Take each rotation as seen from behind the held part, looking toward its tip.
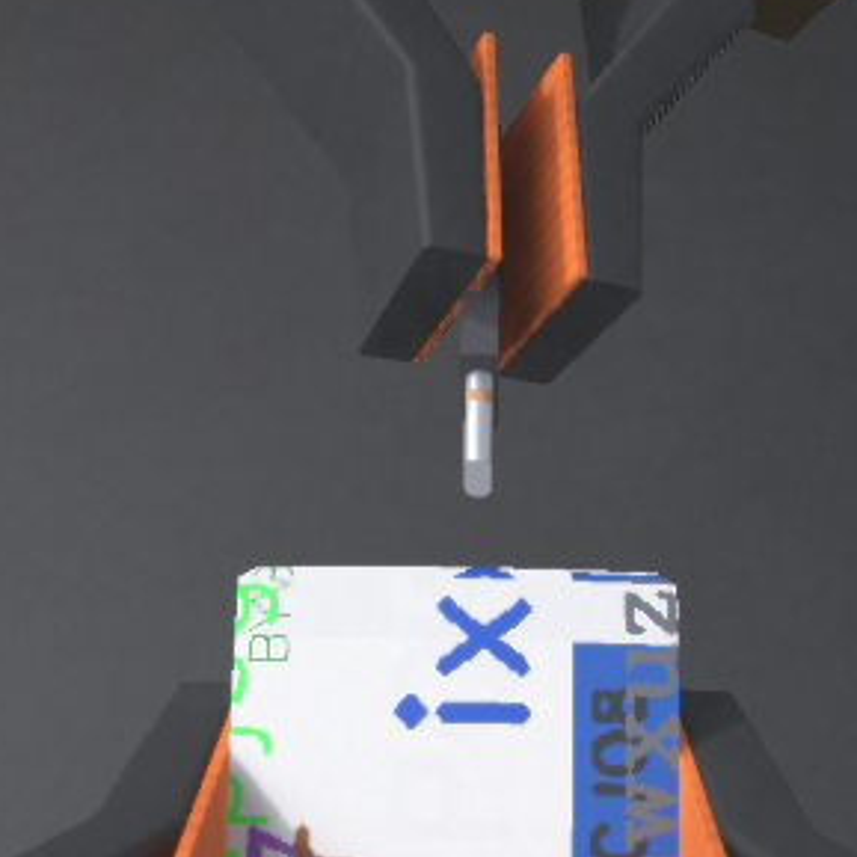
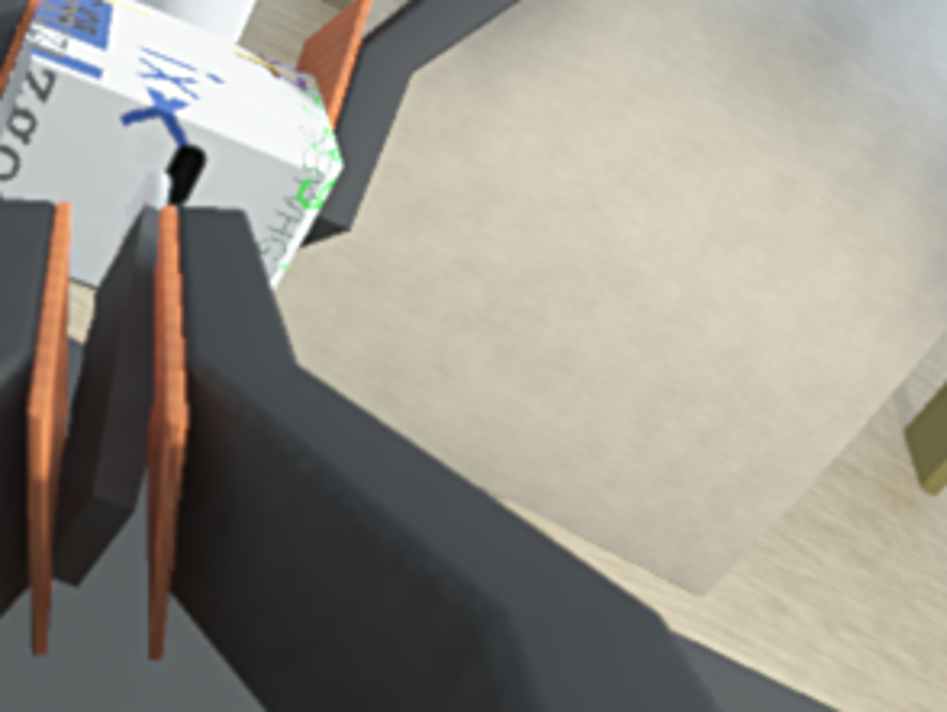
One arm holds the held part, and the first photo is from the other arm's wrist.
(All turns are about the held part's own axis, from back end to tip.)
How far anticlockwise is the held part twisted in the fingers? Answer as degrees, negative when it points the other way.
-22
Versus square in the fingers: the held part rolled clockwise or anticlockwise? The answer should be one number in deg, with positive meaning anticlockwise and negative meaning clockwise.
-22
